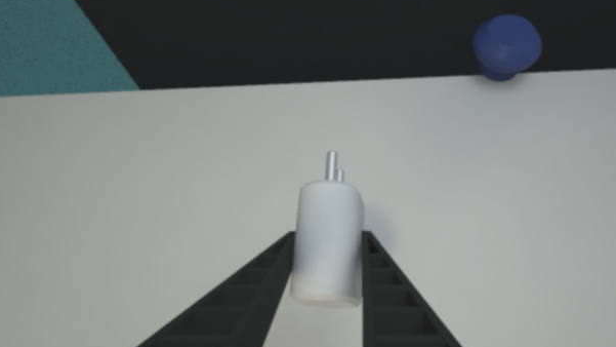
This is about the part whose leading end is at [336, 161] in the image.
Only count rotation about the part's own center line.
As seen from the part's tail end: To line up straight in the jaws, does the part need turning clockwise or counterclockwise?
Clockwise
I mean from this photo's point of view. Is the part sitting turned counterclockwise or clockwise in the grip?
Counterclockwise
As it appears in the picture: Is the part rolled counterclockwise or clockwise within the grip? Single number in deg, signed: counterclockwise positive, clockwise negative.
6.1
